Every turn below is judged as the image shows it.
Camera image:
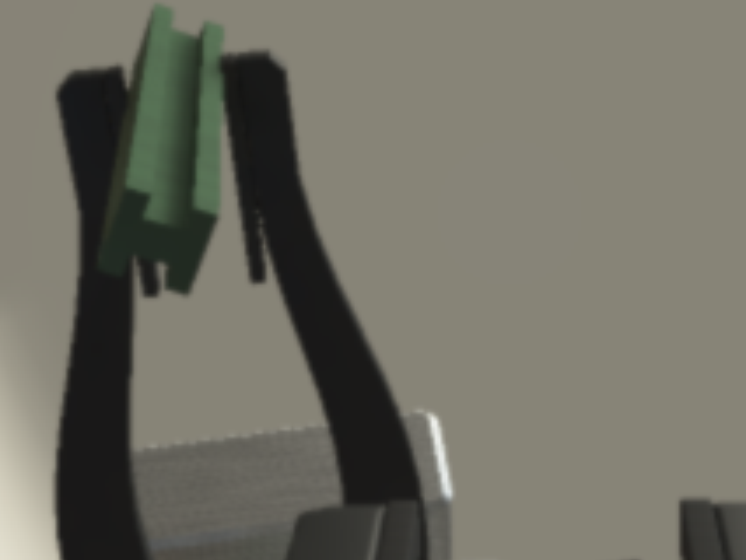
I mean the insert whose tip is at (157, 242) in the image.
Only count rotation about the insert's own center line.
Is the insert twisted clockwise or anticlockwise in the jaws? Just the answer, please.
Clockwise
